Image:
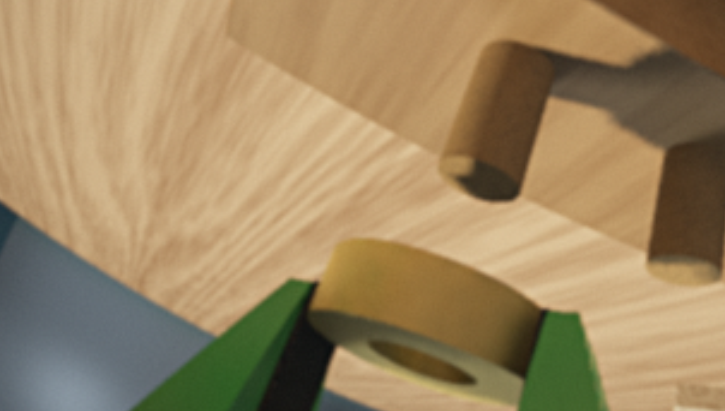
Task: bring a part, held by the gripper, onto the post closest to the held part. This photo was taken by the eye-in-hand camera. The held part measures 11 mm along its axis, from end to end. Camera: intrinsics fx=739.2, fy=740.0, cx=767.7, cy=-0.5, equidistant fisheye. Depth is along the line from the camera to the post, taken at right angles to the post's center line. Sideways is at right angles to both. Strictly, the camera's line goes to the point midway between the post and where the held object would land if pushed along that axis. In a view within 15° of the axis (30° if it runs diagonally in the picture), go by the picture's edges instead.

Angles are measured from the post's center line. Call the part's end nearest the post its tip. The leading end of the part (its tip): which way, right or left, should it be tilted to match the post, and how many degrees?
Left, 2.0°
